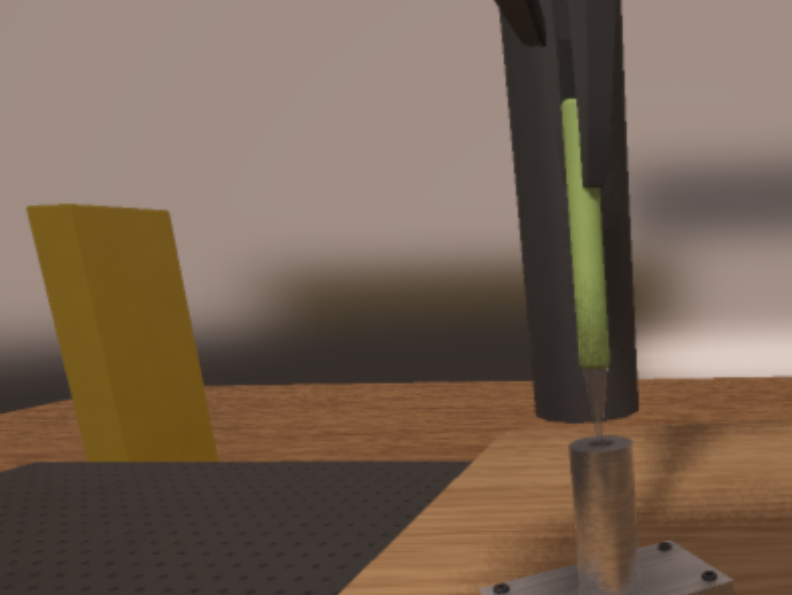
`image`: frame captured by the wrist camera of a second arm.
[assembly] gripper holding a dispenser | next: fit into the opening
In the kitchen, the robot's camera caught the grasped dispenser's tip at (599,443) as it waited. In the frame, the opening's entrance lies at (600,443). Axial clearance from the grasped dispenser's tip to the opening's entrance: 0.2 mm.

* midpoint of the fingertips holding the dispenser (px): (585,188)
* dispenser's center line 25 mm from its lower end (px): (594,357)
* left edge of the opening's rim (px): (587,444)
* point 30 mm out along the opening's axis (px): (594,339)
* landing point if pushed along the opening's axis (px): (599,443)
